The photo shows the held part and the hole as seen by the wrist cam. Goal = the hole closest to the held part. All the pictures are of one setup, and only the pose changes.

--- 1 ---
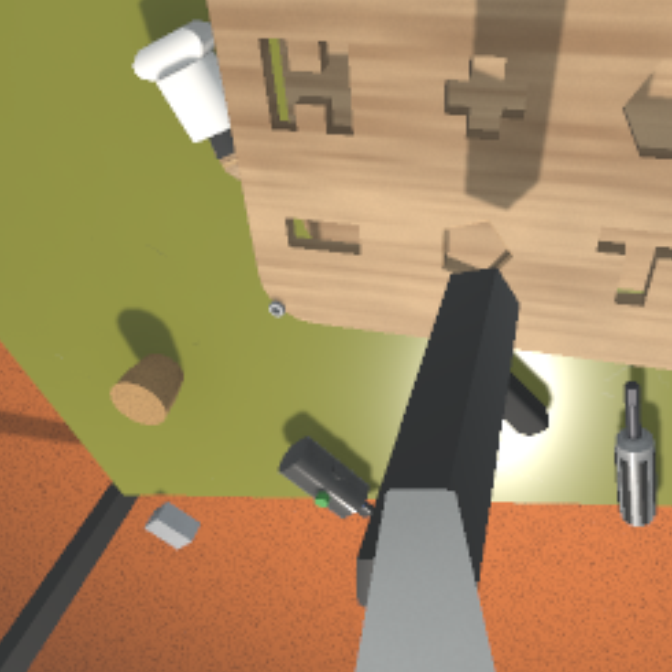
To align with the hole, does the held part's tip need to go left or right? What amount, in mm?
Left, 5.3 mm
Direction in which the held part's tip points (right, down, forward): [0.22, -0.59, 0.78]

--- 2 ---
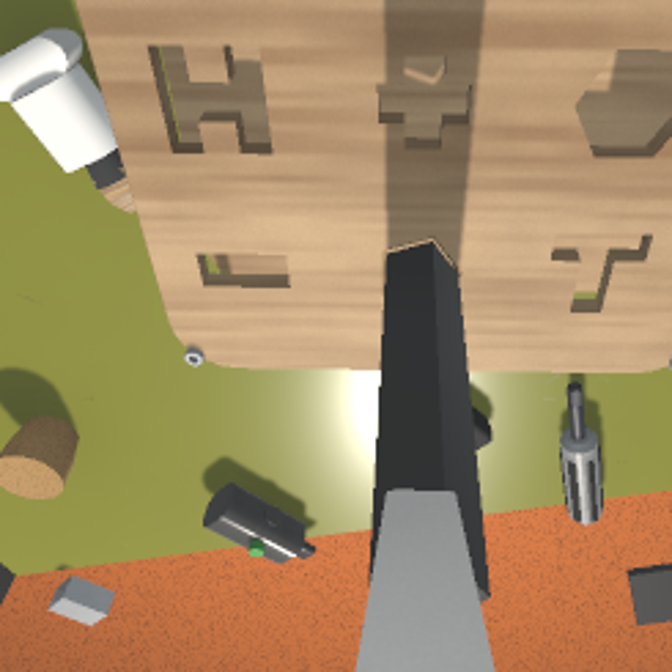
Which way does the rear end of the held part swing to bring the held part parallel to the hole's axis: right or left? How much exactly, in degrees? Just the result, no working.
0°
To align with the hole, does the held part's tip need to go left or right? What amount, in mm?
0.0 mm
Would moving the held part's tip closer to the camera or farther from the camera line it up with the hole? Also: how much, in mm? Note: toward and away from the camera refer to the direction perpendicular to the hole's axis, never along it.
0.0 mm
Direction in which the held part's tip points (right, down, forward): [0.02, -0.66, 0.75]

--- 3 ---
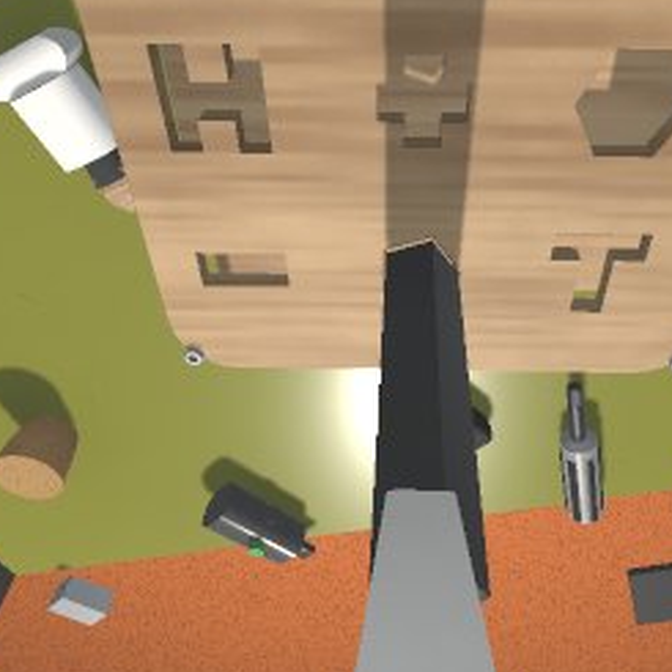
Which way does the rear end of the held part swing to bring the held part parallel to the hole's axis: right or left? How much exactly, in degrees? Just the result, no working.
0°
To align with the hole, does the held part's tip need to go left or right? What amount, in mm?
0.0 mm
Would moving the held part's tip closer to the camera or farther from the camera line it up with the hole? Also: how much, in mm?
0.0 mm
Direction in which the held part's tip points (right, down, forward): [0.01, -0.66, 0.75]

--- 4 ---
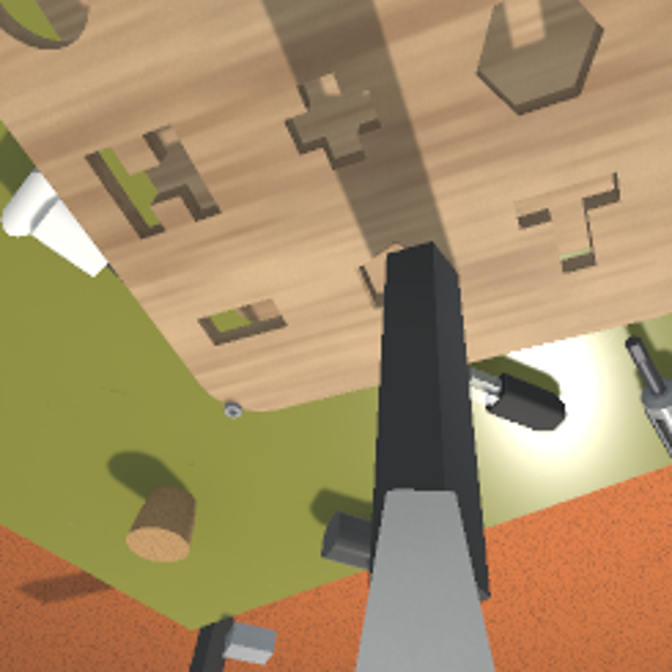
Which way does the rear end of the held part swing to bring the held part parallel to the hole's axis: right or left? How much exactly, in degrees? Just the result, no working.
0°
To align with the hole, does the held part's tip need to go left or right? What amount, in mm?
Left, 6.2 mm
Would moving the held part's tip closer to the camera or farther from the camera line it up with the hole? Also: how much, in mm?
Farther, 2.0 mm
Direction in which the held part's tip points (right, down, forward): [0.02, -0.66, 0.75]

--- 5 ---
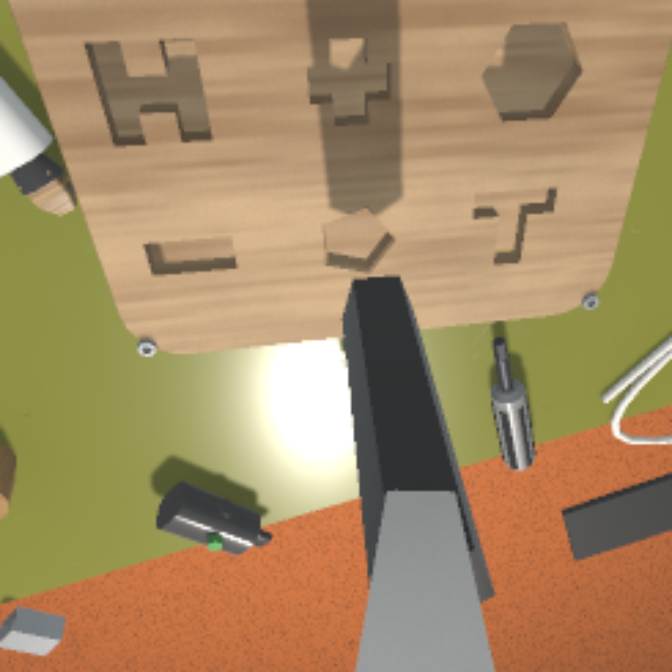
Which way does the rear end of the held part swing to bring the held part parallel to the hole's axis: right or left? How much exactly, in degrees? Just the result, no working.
Right, 2°
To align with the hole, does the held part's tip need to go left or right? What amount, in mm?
Left, 1.6 mm
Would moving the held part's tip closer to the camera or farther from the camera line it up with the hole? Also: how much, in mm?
Closer, 8.7 mm
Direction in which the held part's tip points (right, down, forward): [-0.12, -0.56, 0.82]

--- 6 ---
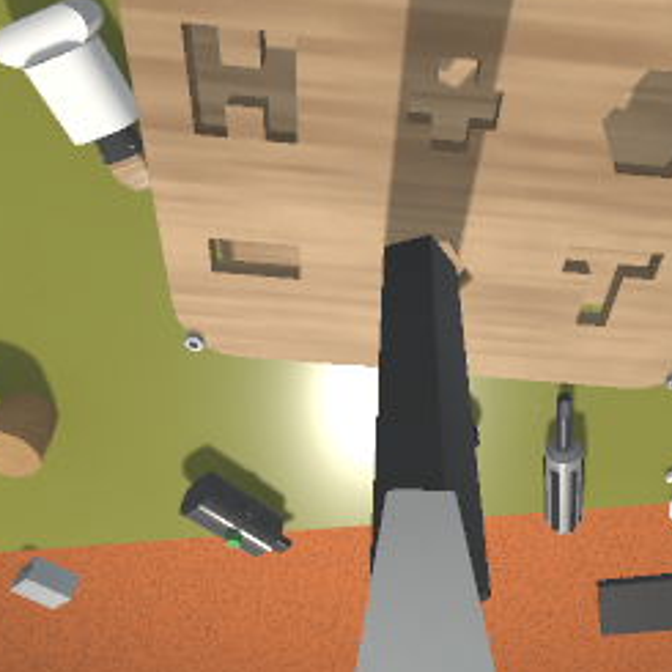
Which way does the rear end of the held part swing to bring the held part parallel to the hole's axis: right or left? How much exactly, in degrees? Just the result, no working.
Left, 1°
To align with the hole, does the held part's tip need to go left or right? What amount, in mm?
Right, 4.0 mm
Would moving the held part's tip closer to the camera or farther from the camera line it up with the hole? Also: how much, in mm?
Farther, 3.0 mm
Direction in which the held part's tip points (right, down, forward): [0.01, -0.68, 0.73]

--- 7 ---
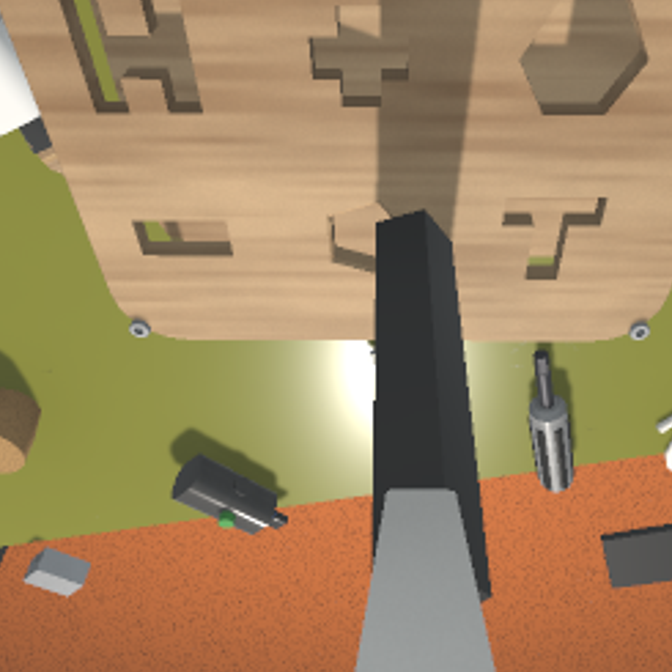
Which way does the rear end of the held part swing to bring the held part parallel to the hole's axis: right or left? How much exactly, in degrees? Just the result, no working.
Left, 1°
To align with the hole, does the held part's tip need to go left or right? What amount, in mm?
Left, 12.2 mm
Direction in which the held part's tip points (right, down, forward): [-0.01, -0.74, 0.67]
